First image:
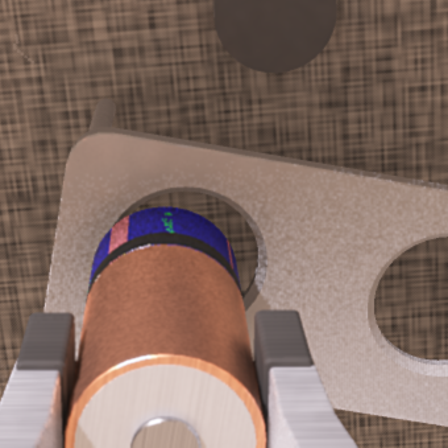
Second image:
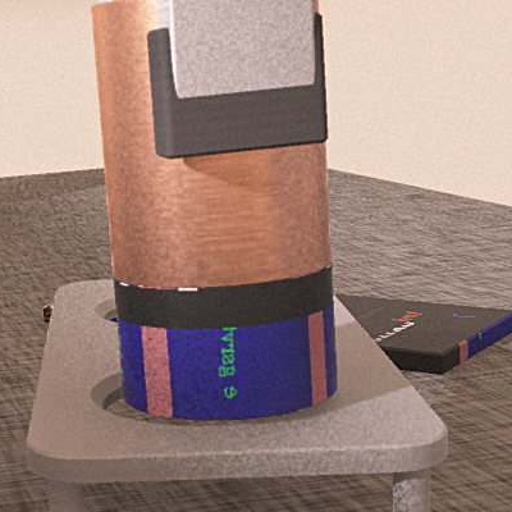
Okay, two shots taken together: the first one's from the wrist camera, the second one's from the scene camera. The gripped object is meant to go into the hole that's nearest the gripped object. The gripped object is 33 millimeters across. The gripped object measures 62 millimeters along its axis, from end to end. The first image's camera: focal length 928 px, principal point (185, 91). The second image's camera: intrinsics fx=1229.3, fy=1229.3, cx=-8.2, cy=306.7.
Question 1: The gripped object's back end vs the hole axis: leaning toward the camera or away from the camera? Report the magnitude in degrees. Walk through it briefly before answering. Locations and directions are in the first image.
Leading end at (164, 273)
50 mm back along its center line: (165, 405)
If it were straight, that would be at (156, 412)
The difference has a component of 6.8 px toward the camera
At about 4.89 px/mm, that's 6.8 / 4.89 = 1.4 mm
Its back end leans asin(1.4 / 50) = 2° that way, so its leading end points away from the camera
So: toward, 2°

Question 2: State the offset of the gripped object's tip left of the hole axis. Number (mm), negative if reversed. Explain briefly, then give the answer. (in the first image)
Leading end at (164, 273), hole at (185, 262)
Gap along the axis ≈ 0.8 mm
Pushed straight in, it lands at (164, 272)
Its miss has a component of 20.5 px left
Scale that way ≈ 4.4 px/mm
Offset = 20.5 / 4.4 = 4.7 mm
So: 4.7

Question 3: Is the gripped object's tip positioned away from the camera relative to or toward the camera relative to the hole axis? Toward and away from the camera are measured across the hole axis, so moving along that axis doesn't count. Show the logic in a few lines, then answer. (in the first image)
The first image: leading end at (164, 273), hole at (185, 262)
The second image: leading end at (228, 391), hole at (206, 389)
Let g be the gap along the axis, d the offset away from the first image's camera, and s the offset to the right in the first image
s ≈ -4.7 mm
In the first image it looks 2.5 mm out along the axis: 0.46 g + 0.89 d + 0.02 s = 2.5
In the second image it looks -0.4 mm out along the axis: 0.96 g + 0.06 d + 0.28 s = -0.4
Solving: g = 0.8 mm, d = 2.5 mm
So: away
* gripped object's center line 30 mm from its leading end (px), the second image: (216, 201)
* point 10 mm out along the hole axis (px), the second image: (204, 328)
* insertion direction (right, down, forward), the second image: [0.07, 0.97, 0.21]
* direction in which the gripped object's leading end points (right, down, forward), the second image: [0.10, 0.98, 0.18]
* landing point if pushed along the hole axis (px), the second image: (229, 396)
